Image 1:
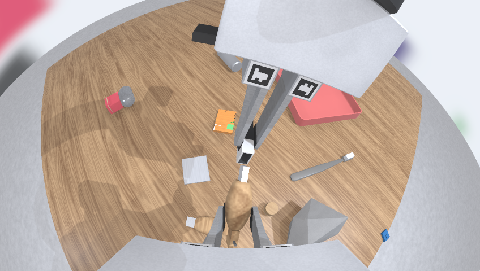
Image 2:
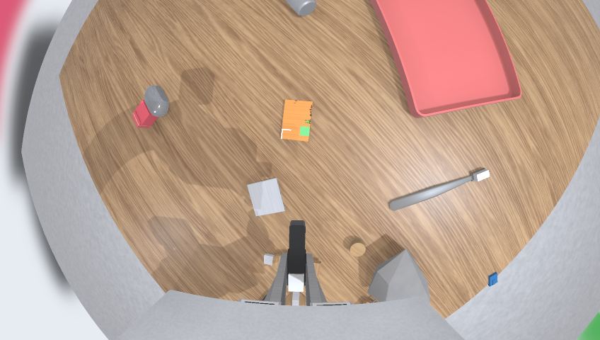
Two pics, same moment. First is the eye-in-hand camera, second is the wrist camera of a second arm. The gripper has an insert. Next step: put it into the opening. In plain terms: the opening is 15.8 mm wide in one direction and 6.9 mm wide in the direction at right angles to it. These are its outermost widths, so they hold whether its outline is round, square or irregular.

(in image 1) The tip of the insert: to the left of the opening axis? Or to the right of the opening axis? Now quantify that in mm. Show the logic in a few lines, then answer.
Leading end at (244, 165), opening at (244, 158)
Gap along the axis ≈ 6.5 mm
Pushed straight in, it lands at (244, 159)
Its miss has a component of 0.1 px to the left
Scale that way ≈ 1.18 px/mm
Offset = 0.1 / 1.18 = 0.1 mm
=> Left, 0.1 mm

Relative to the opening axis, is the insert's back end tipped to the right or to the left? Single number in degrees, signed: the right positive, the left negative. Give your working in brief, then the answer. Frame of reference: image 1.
Leading end at (244, 165)
50 mm back along its center line: (235, 221)
If it were straight, that would be at (244, 225)
The difference has a component of 9.9 px to the left
At about 1.27 px/mm, that's 9.9 / 1.27 = 7.8 mm
Its back end leans asin(7.8 / 50) = 9° that way, so its leading end points to the right
=> -9

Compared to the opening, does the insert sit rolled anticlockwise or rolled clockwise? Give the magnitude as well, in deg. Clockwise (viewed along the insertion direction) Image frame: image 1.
Anticlockwise, 2°

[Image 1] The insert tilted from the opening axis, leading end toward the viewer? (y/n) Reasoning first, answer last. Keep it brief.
If it were straight, the insert would be seen about 60° from end-on
It's seen about 93° from end-on
Its back end leans 93 - 60 = 33° away from the viewer, so its leading end points toward the viewer
=> Yes

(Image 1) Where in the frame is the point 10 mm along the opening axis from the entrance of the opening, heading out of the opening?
(244, 168)

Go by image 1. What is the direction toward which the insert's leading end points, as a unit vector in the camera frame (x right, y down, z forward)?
[0.16, -0.98, 0.11]

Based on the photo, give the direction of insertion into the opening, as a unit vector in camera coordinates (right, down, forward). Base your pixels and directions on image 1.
[0.02, -0.77, 0.63]

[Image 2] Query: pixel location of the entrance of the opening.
(296, 285)

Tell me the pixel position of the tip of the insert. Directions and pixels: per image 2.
(296, 292)

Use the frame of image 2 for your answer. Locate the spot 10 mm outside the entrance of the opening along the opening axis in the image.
(295, 297)

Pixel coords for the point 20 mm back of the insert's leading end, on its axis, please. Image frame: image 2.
(295, 303)

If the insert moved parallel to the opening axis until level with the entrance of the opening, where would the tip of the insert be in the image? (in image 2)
(296, 285)
